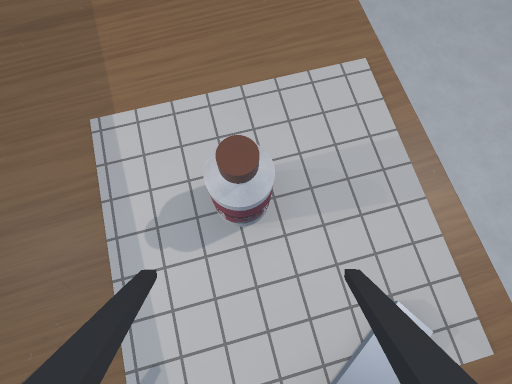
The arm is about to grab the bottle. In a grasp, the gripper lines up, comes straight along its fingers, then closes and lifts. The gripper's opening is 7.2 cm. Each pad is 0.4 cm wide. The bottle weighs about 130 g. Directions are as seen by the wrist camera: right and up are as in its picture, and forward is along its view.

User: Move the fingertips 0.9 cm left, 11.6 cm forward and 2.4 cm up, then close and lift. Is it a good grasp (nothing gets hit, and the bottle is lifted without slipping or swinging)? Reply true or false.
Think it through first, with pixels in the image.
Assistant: Open fingertips: (192, 202) and (289, 202)
Their height above the table: 6.5 cm
Way in: clear.
The fingers overlap it by 1.3 cm from their tips.
They meet a corner or a slope.
That's too steep for friction to hold.
Answer: false
